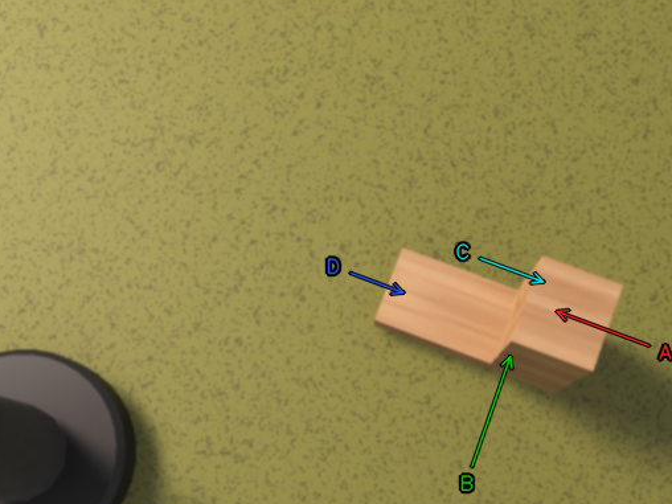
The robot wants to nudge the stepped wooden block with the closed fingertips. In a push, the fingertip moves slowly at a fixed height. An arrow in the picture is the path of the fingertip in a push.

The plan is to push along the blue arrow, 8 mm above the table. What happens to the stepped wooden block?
It slides along with almost no turn.

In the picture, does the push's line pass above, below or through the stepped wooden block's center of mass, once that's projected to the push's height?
Through it

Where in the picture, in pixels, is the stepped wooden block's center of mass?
(521, 324)

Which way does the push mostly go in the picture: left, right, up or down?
right

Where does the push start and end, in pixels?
From (350, 272) to (403, 292)
